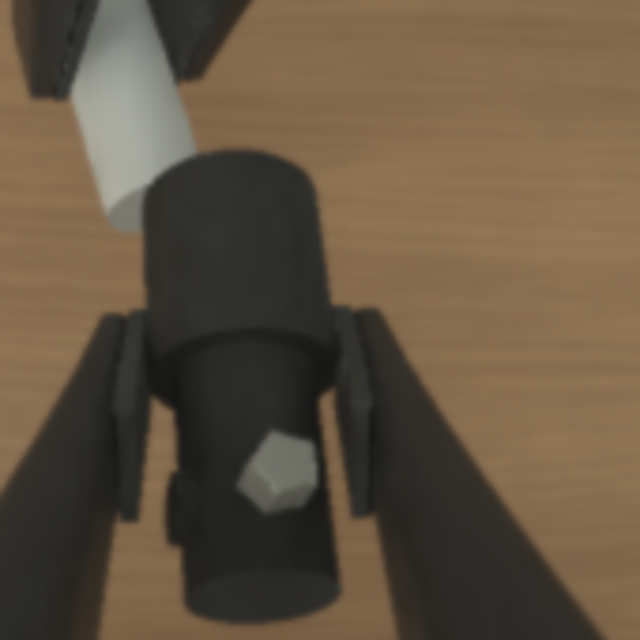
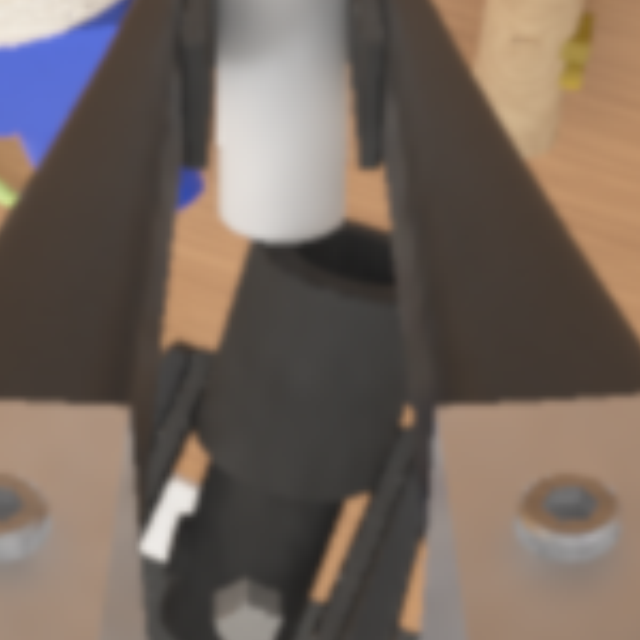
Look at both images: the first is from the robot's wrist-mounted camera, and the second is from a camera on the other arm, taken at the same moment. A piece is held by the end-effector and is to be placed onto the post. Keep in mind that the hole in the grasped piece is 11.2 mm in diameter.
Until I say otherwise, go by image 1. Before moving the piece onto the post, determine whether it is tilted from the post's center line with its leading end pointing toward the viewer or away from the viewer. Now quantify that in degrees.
13° away
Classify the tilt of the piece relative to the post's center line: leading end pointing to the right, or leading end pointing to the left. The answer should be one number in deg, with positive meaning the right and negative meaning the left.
12
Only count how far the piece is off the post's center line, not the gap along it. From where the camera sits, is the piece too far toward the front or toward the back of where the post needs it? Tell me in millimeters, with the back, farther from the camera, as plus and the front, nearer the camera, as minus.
-1 mm
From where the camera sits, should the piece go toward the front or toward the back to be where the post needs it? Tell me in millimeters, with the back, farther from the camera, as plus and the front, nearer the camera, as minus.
+1 mm
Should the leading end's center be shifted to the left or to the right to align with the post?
Left
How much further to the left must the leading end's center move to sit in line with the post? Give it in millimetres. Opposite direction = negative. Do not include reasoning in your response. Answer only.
7
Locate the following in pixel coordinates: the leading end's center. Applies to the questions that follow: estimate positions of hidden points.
x=229, y=202
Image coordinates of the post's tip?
x=159, y=205
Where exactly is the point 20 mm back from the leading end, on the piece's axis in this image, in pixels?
x=244, y=375
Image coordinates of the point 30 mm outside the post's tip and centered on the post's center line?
x=248, y=481
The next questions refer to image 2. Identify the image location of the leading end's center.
x=352, y=255
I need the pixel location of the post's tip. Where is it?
x=282, y=209
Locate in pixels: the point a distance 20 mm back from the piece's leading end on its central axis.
x=289, y=445
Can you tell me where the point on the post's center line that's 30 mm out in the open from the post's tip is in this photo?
x=282, y=472
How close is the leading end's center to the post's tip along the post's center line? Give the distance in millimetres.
3 mm
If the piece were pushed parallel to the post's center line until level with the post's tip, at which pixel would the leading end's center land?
x=353, y=229
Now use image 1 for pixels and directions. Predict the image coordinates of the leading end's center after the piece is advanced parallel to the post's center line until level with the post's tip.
x=221, y=180
